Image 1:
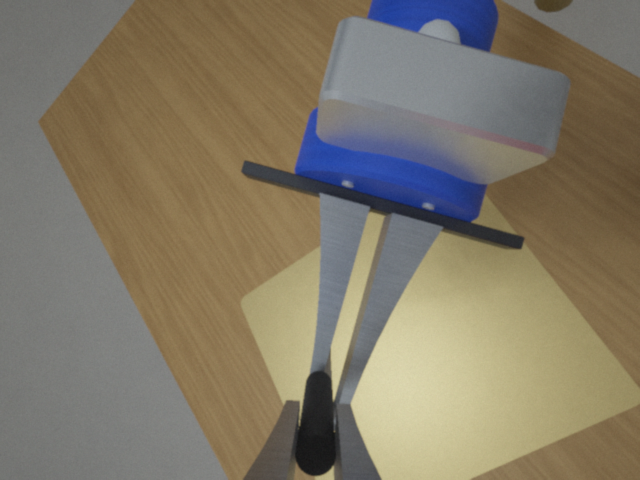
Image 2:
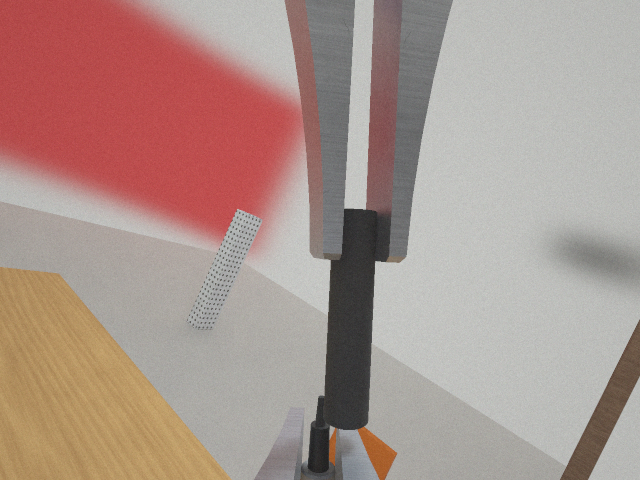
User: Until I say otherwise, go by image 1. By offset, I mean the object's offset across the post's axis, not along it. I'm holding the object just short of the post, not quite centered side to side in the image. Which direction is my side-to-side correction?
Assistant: Rightward.

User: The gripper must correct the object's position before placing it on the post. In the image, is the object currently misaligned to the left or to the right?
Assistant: To the left

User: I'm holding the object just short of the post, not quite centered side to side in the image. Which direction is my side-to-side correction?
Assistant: Rightward.

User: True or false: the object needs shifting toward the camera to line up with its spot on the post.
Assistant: False
